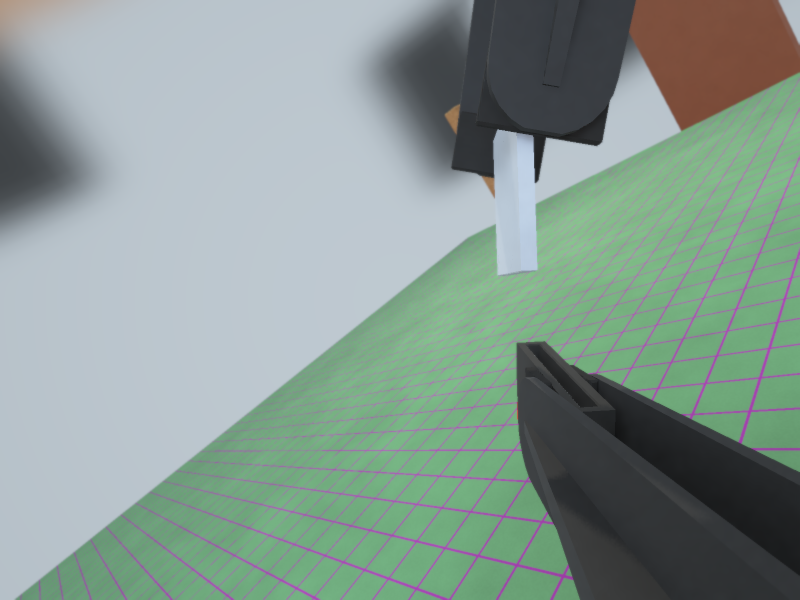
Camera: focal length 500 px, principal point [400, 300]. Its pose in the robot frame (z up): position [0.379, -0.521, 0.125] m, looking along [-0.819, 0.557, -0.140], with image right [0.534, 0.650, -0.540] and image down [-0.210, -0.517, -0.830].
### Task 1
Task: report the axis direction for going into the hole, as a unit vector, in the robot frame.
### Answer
[-0.35, -0.35, -0.87]

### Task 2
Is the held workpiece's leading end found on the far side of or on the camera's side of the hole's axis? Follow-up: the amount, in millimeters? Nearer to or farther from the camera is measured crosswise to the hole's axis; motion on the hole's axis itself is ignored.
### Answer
2.6 mm to the far side

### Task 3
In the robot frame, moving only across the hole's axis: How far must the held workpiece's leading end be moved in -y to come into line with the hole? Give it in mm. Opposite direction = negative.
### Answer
-2.4

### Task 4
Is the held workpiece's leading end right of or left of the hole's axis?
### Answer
Left

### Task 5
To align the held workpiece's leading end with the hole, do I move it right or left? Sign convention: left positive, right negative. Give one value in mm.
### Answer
-9.5

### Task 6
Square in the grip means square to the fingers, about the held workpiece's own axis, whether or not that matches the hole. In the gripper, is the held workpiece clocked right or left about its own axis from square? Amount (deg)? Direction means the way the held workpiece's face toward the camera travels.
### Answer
5° left

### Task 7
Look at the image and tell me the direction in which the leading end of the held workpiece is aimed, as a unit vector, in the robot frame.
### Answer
[-0.21, -0.48, -0.85]

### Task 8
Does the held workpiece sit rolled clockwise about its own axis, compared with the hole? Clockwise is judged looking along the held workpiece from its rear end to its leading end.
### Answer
Yes

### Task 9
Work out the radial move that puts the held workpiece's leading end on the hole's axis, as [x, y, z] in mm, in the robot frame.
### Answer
[8.5, 2.4, -4.4]

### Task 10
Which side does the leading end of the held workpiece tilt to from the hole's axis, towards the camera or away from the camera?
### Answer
Towards

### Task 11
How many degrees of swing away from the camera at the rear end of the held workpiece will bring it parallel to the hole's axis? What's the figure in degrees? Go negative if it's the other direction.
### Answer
-11

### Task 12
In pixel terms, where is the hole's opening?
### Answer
[556, 370]

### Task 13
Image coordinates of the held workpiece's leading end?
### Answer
[514, 273]

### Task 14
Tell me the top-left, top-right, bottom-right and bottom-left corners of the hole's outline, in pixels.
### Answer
[526, 344], [539, 344], [599, 405], [581, 406]

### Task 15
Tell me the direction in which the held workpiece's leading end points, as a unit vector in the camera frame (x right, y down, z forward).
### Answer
[0.04, 1.00, 0.02]

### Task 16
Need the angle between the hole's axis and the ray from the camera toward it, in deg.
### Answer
70

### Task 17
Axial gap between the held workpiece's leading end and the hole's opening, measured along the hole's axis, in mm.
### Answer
22.0 mm

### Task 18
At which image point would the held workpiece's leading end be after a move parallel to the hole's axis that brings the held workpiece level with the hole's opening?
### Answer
[514, 364]

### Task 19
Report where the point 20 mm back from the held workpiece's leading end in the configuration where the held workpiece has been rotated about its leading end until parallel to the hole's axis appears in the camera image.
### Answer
[513, 184]
